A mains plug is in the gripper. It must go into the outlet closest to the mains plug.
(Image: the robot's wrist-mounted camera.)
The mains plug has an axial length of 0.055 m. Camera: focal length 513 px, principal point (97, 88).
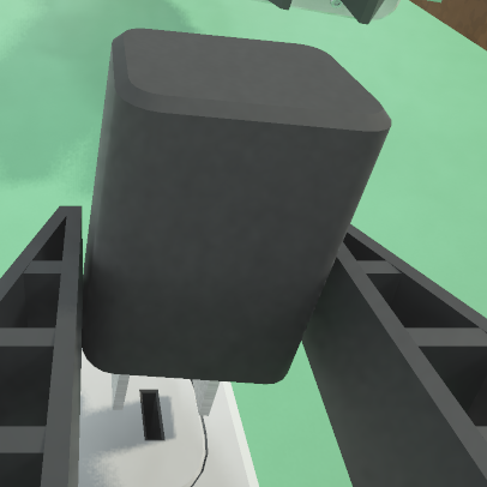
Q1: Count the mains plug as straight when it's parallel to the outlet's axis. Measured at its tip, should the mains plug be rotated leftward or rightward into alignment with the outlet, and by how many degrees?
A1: Rightward, 4°

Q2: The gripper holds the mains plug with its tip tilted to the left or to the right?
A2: The tip is tilted to the left.

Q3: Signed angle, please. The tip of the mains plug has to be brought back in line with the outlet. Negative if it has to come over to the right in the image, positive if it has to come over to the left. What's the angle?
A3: -4°

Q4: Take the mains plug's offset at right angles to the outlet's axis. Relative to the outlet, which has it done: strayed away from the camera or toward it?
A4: away

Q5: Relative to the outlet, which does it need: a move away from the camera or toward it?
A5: toward

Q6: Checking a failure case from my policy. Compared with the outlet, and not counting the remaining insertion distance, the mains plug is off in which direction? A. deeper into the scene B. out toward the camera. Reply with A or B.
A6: A

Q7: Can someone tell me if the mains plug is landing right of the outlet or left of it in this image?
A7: It's landing right of it.

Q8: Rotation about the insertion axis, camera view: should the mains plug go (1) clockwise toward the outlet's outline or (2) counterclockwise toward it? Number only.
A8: 2

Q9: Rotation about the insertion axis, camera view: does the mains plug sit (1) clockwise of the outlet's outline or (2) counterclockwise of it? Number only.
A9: 1

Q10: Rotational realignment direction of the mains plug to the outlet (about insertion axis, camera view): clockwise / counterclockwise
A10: counterclockwise
